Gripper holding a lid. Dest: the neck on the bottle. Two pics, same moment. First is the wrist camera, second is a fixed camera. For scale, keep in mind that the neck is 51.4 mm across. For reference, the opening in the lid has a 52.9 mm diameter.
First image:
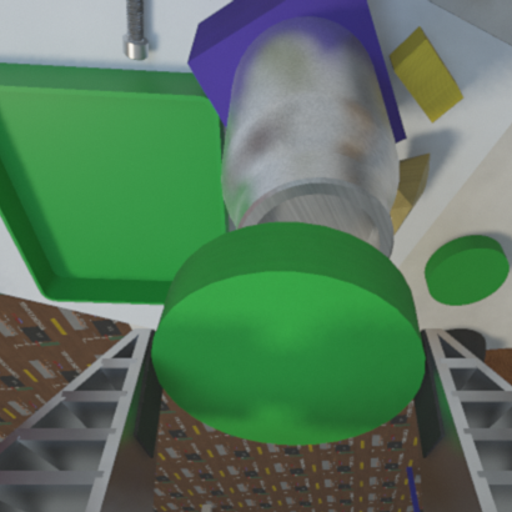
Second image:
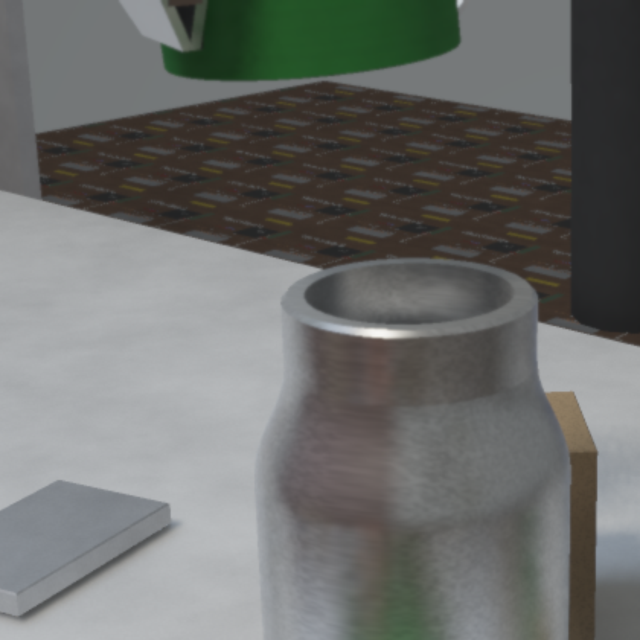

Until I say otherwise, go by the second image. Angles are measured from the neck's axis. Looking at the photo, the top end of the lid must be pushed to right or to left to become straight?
right
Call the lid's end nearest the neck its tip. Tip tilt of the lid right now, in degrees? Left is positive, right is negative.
-5°
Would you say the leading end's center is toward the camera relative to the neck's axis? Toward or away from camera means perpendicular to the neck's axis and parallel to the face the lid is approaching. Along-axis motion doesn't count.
no
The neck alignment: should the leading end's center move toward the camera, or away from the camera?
toward
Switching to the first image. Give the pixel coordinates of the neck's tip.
(313, 252)
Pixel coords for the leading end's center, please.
(289, 328)
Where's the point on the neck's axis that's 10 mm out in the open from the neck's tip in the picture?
(315, 273)
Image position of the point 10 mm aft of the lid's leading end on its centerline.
(287, 360)
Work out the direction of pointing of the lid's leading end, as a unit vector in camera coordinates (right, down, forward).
[0.06, -0.77, 0.63]
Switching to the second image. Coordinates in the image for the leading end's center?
(314, 54)
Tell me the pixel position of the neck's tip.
(410, 292)
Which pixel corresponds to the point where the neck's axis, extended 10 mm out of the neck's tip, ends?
(409, 244)
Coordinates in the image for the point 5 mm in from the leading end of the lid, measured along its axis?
(311, 28)
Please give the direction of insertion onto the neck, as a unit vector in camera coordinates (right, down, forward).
[-0.02, 0.94, 0.33]
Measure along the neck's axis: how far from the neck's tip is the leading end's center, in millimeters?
46.6 mm
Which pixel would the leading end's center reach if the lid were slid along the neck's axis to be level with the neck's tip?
(324, 283)
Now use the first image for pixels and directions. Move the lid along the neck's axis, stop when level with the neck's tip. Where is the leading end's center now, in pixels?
(287, 207)
